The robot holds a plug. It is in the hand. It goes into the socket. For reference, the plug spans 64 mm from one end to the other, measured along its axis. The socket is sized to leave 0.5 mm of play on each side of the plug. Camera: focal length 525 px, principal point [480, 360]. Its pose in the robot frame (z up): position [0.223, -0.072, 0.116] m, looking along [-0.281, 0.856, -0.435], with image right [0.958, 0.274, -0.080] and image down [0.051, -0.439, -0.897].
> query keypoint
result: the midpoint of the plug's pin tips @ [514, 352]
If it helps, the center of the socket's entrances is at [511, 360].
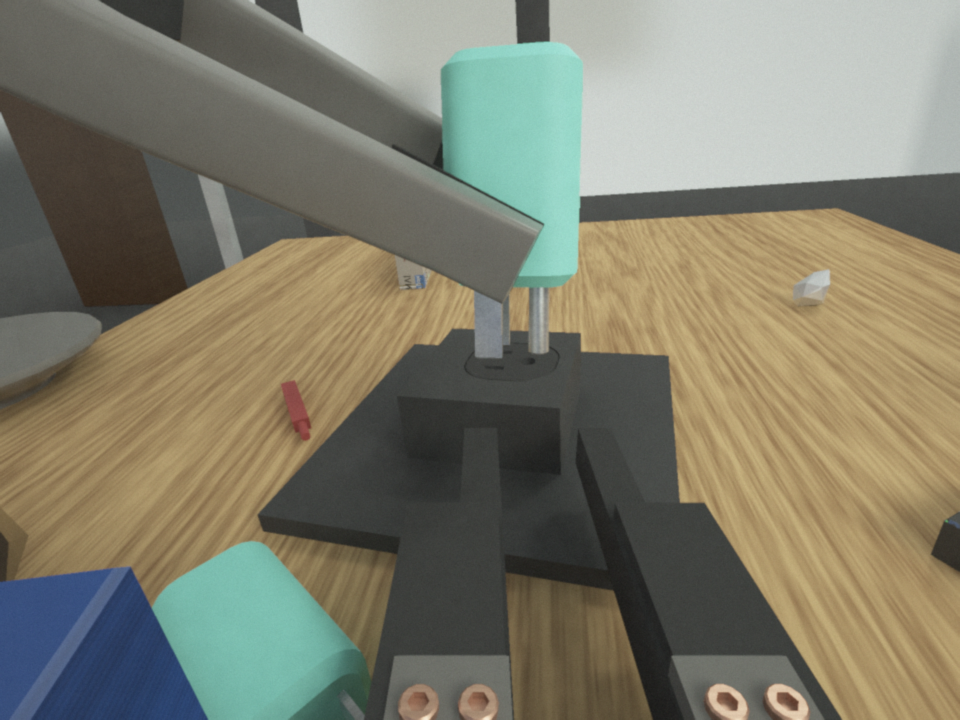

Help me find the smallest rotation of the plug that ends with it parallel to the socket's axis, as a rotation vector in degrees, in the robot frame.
[11, 0, 0]

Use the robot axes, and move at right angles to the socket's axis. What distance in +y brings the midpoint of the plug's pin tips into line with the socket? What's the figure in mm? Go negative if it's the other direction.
52.9

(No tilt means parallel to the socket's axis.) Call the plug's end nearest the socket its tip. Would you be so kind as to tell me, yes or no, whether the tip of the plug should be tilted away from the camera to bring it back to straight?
Yes

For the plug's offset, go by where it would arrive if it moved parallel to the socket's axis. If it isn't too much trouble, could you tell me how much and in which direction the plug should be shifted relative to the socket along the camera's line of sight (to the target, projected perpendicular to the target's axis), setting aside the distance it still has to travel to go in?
54.7 mm away from the camera

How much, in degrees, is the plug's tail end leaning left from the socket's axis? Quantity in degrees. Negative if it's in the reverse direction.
-3

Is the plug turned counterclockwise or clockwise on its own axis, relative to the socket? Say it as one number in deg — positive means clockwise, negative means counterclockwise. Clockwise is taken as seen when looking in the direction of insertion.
-6

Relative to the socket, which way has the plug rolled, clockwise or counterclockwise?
Counterclockwise

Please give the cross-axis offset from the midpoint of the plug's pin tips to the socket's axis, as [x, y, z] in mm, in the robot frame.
[-14.2, 52.9, 0.0]

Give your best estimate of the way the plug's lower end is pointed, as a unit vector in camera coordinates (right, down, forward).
[0.02, 0.97, 0.26]

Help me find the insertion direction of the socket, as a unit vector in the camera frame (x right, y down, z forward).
[0.08, 0.90, 0.43]

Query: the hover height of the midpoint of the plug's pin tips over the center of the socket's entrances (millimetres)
28.9

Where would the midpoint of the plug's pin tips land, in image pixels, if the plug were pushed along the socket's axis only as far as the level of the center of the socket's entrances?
[519, 449]

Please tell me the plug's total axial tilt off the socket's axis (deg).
11
